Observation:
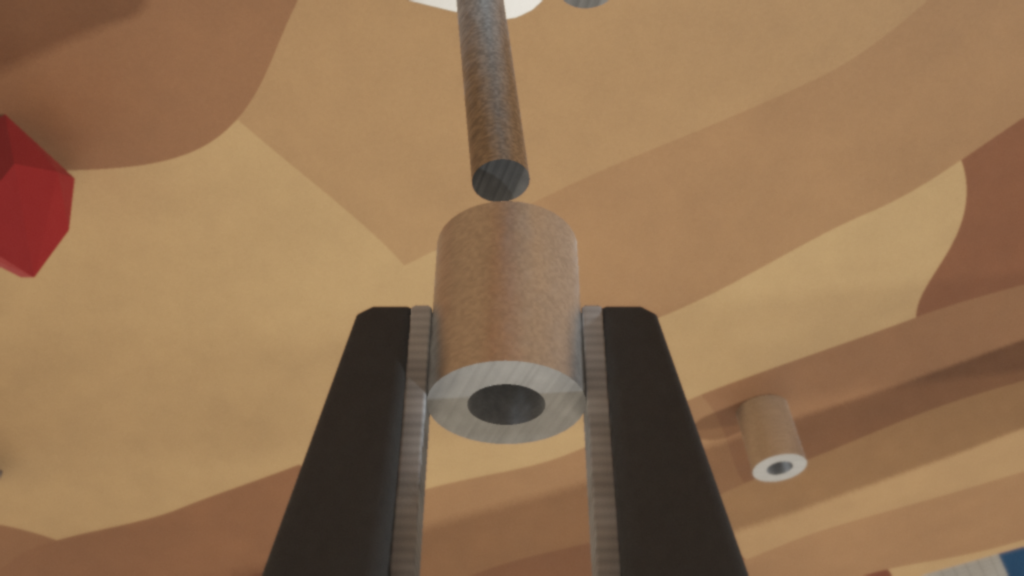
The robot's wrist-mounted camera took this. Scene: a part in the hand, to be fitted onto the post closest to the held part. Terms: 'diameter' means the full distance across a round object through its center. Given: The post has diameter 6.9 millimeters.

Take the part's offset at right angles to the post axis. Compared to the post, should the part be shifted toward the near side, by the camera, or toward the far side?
Toward the near side, 4 mm.
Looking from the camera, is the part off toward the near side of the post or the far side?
Far side
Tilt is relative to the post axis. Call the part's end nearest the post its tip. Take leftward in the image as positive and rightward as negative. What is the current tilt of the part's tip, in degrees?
-5°
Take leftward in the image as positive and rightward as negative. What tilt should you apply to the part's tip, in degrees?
5°
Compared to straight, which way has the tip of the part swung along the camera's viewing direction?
Toward the camera
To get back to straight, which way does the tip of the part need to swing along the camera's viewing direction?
Away from the camera
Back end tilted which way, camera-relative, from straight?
Away from the camera.
